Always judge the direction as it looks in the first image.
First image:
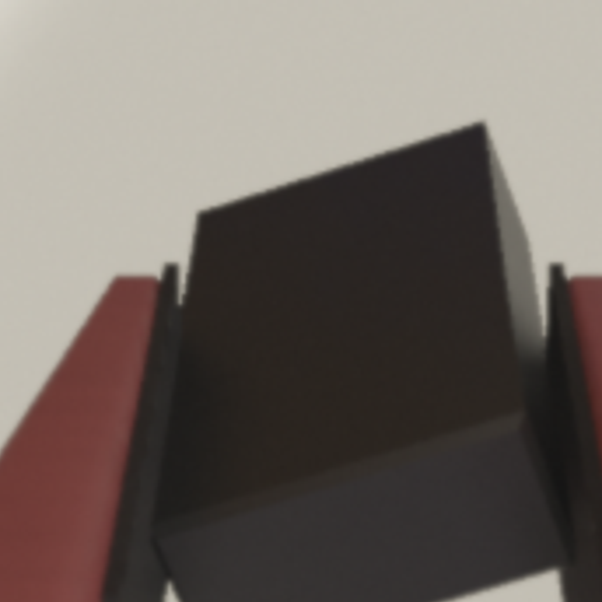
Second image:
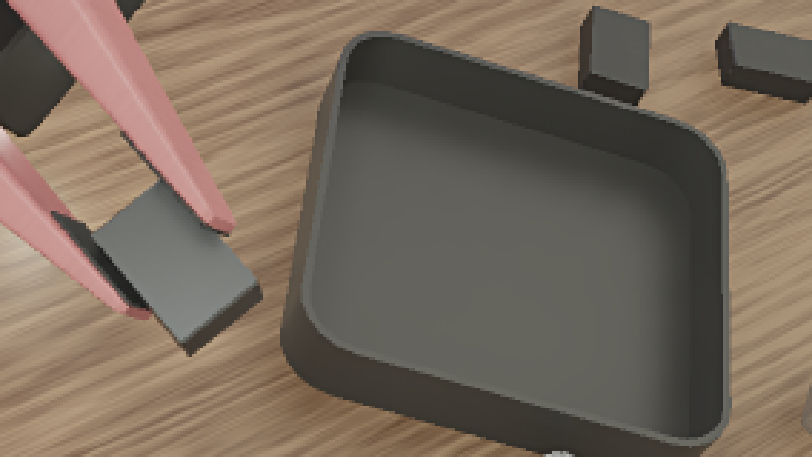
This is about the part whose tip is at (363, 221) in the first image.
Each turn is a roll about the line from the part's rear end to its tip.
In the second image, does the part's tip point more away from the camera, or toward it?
Toward
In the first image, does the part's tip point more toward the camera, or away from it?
Away
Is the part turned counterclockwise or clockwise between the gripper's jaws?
Counterclockwise
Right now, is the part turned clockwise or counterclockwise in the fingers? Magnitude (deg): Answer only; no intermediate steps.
19° counterclockwise
